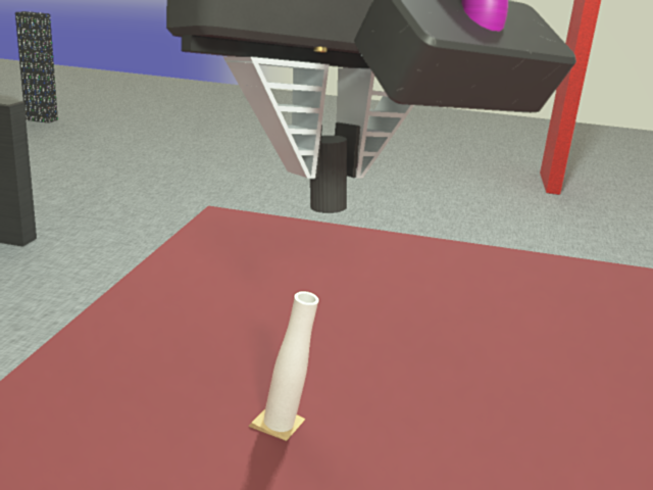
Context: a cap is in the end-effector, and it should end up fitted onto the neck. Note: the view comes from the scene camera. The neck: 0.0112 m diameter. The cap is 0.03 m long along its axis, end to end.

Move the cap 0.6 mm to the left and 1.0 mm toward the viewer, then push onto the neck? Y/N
No. Swing the cap's tail end 13° to the right and 4° toward the viewer, pivoting on its leading end. Then make that move, and slide it straight on.
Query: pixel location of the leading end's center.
[328, 207]
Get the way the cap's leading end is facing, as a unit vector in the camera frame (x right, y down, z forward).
[0.01, 0.93, 0.36]
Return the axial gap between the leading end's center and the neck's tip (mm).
46.6
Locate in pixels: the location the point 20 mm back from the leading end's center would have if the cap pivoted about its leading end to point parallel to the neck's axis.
[338, 165]
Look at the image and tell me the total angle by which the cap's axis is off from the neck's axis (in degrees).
13
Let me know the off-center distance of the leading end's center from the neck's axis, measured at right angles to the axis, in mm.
1.1
